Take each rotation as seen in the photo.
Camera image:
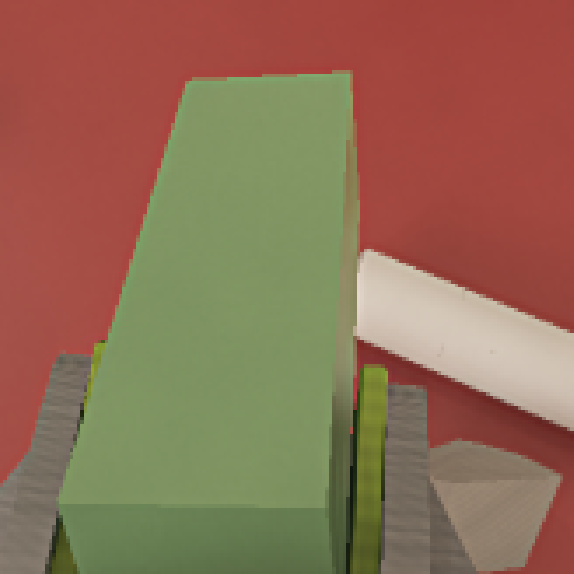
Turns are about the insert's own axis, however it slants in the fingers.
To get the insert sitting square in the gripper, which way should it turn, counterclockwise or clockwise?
clockwise
